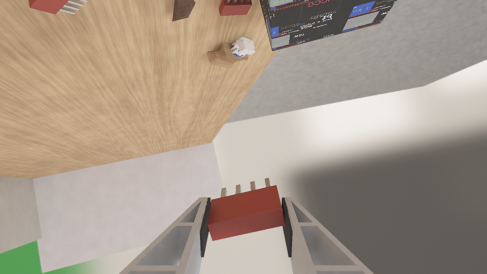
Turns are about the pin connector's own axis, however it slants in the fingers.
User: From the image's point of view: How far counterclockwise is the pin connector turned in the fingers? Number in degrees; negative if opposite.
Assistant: 14
